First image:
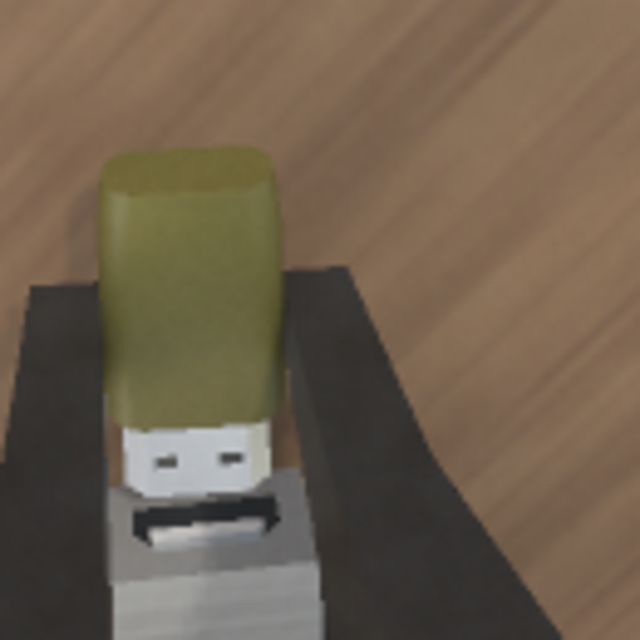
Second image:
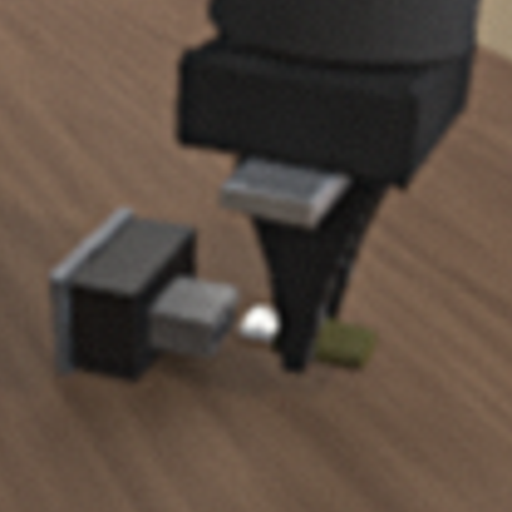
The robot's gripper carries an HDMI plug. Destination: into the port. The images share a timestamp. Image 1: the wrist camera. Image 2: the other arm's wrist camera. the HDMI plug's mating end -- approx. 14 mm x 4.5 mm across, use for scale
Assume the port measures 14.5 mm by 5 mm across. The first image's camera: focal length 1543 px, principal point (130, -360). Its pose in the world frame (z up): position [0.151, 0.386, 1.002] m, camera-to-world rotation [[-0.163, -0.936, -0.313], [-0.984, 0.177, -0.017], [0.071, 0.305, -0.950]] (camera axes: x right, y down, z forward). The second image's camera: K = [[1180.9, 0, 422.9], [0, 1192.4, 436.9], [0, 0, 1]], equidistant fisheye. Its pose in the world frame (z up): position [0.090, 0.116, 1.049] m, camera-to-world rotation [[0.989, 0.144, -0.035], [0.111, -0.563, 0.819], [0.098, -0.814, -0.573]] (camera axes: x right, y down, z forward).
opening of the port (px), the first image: (206, 523)
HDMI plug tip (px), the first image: (197, 477)
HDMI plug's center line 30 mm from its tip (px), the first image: (188, 214)
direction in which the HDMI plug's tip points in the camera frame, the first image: [0.04, 0.96, 0.29]
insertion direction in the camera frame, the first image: [0.06, 0.95, 0.31]
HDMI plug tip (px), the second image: (248, 323)
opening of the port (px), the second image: (224, 322)
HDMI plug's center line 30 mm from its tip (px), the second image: (352, 347)
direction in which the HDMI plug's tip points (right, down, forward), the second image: [-0.96, -0.23, 0.12]
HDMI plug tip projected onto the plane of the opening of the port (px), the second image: (225, 318)
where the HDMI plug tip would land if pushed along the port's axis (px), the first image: (200, 531)
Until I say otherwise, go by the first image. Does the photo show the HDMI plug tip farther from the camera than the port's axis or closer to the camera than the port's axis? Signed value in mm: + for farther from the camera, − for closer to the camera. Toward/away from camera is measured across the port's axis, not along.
-0.9
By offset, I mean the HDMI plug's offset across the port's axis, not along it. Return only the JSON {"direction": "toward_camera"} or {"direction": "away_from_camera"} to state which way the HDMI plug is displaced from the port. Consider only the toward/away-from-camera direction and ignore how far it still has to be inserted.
{"direction": "toward_camera"}
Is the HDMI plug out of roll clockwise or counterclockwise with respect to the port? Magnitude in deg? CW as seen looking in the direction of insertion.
clockwise, 2°
